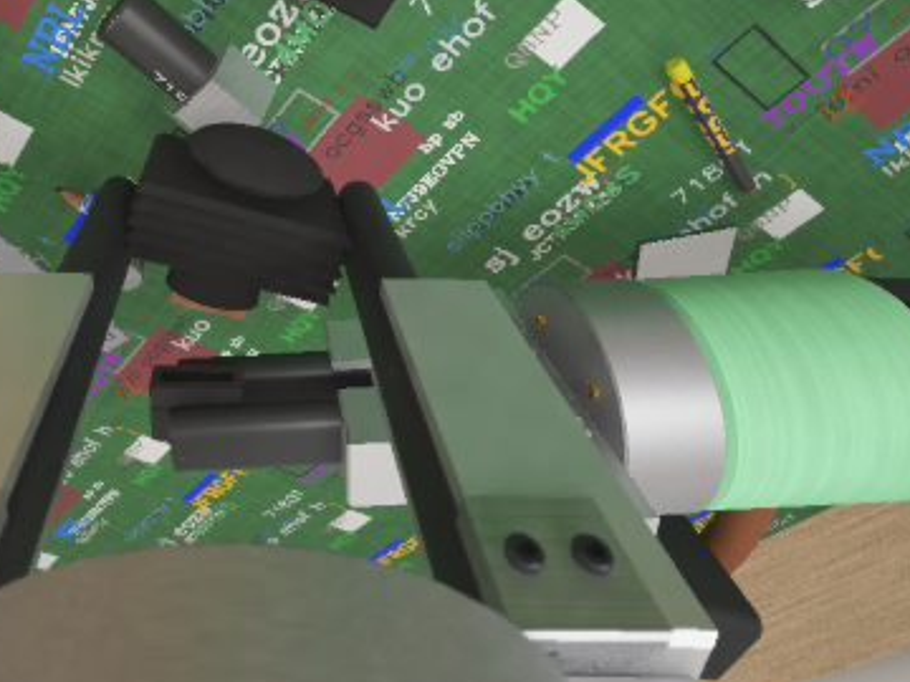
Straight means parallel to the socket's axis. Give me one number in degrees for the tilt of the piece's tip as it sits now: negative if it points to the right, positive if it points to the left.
+15.7°

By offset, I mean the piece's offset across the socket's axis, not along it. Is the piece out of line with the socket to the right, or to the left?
right

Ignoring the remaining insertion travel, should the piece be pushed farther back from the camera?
Yes.

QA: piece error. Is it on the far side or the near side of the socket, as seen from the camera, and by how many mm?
Near side, 1.8 mm

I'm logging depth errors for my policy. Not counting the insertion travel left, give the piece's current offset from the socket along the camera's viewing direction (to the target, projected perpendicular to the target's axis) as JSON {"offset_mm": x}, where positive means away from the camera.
{"offset_mm": -1.8}
